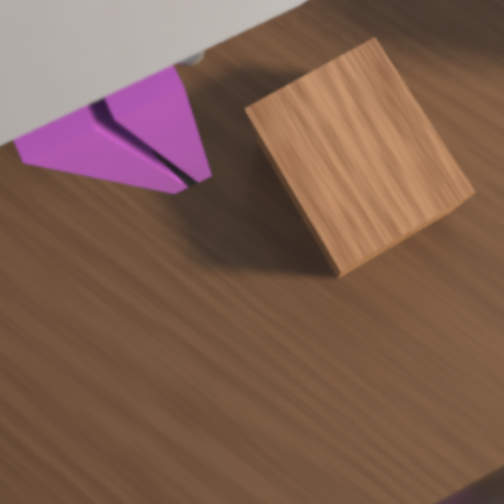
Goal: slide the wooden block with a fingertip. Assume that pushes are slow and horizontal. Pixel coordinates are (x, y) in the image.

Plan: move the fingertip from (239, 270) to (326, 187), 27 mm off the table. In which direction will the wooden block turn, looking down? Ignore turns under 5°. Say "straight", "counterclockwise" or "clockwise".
straight
